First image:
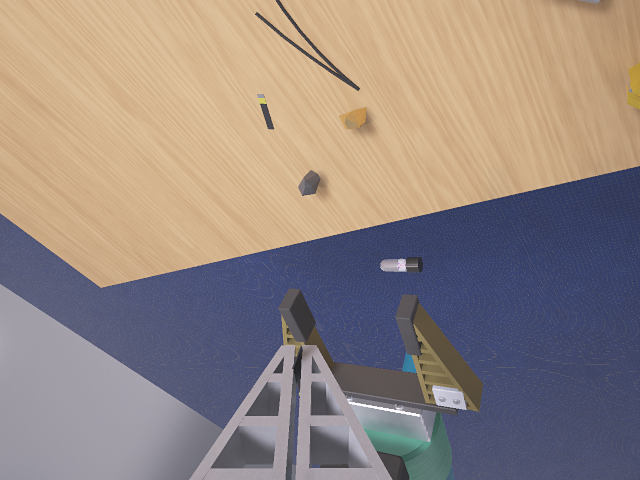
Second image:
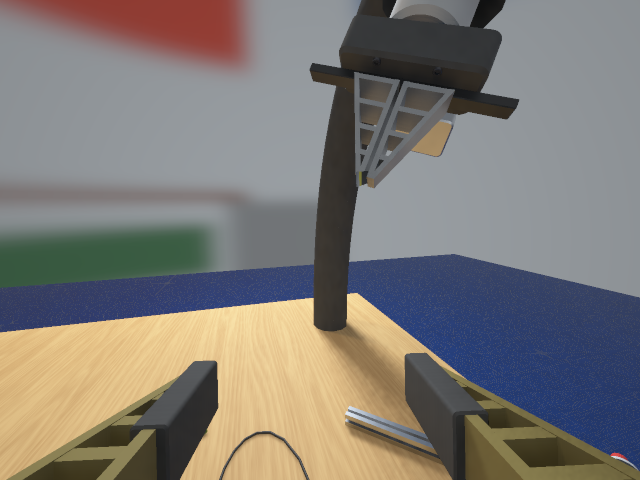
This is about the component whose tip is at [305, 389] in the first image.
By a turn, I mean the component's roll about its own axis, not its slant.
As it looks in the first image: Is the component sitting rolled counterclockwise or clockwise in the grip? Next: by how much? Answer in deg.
Clockwise, 20°
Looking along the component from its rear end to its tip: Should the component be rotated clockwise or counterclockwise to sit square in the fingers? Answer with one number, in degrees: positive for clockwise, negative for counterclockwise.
-20
